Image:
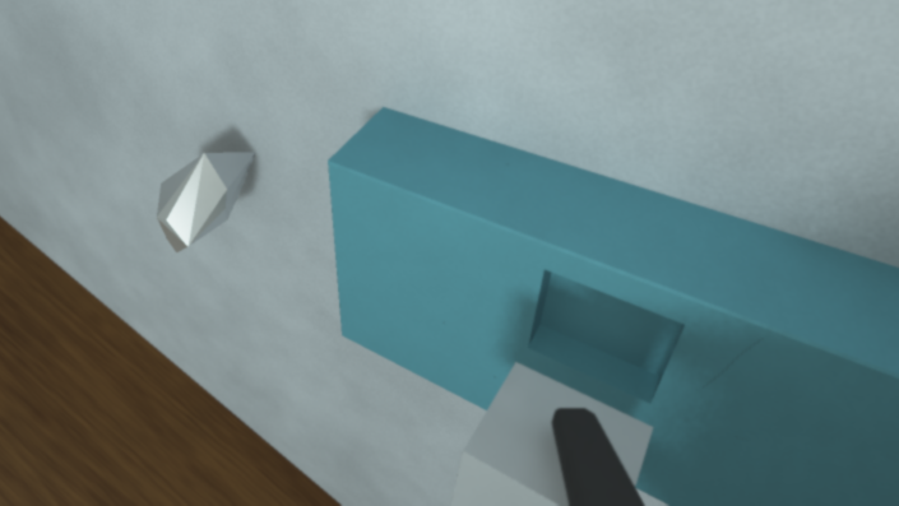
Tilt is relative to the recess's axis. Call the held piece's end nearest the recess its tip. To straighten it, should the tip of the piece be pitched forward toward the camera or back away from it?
The tip should be pitched forward toward the camera.
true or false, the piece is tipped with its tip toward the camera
false
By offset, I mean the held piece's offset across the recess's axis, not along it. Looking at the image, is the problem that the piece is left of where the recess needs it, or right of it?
It's right of it.
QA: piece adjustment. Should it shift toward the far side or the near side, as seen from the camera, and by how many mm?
Near side, 4.7 mm
